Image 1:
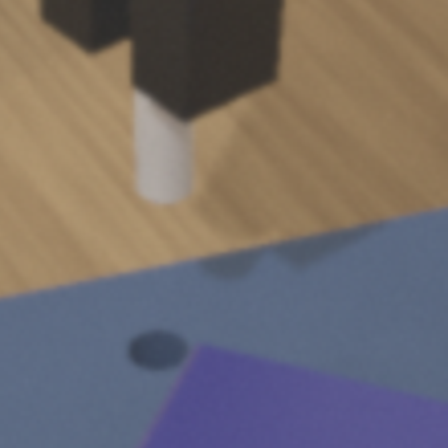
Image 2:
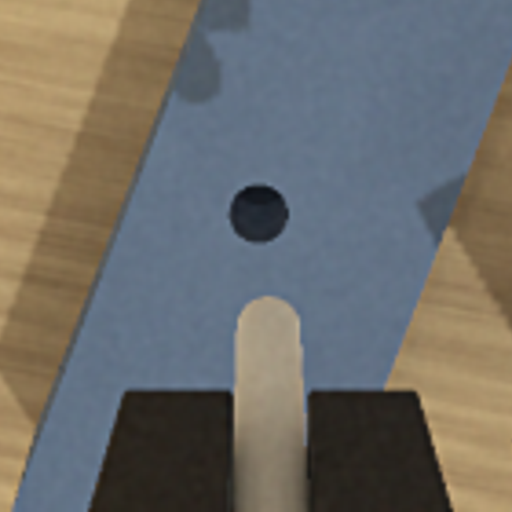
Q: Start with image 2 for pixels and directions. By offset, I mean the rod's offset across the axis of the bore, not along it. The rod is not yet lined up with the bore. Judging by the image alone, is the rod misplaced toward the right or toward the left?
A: Toward the right
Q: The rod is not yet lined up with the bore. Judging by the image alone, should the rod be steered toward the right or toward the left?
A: Toward the left
